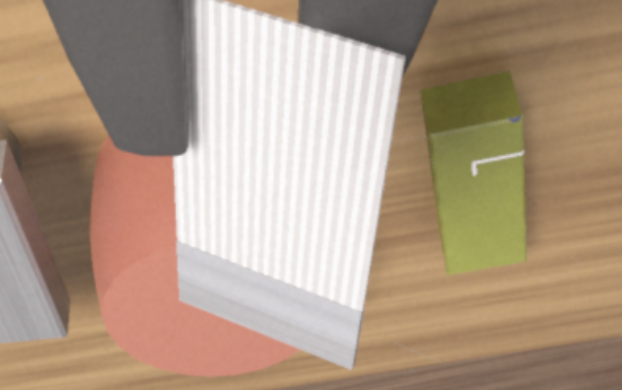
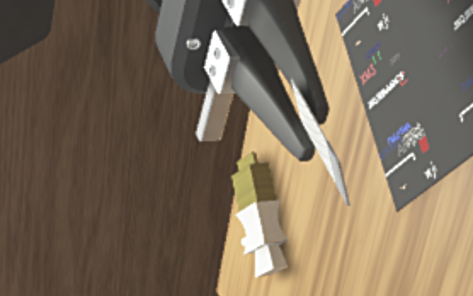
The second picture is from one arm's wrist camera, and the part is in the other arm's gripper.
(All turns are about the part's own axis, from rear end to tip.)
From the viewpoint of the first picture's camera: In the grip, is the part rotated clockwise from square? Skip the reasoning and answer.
yes
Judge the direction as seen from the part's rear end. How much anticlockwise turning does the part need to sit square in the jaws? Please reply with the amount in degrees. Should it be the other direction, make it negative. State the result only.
27
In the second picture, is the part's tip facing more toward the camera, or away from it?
toward
